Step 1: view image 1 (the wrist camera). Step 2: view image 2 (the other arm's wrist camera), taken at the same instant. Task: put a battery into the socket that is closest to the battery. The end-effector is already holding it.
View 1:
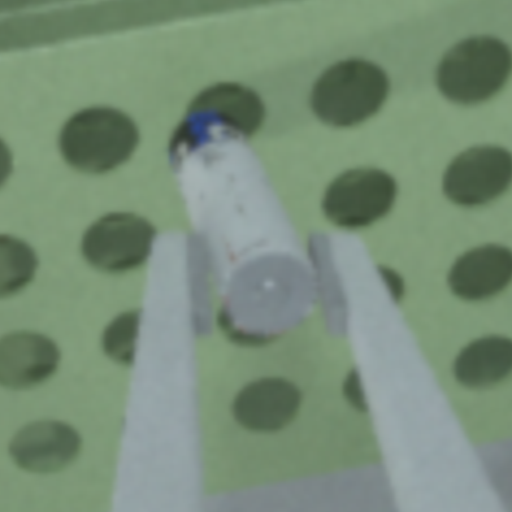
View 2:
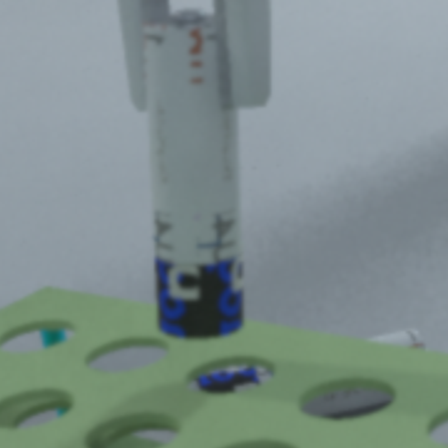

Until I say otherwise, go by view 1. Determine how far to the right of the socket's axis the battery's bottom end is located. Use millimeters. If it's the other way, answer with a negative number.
-5
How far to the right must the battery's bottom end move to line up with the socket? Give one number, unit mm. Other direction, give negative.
+5
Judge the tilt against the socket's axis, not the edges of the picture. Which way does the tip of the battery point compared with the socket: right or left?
Left
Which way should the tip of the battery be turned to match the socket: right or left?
Right
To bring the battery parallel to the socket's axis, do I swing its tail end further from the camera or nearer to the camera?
further
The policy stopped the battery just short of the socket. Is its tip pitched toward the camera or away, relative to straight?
Its tip is pitched away from the camera.
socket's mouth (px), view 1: x=225, y=118
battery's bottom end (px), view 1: x=207, y=146
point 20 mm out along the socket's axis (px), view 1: x=242, y=177
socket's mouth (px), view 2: x=229, y=374
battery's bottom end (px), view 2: x=200, y=326
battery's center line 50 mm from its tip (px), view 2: x=189, y=19
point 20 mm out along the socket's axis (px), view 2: x=211, y=261
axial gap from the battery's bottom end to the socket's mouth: 8 mm
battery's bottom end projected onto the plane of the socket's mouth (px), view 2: x=207, y=371
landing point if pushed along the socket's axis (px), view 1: x=201, y=124
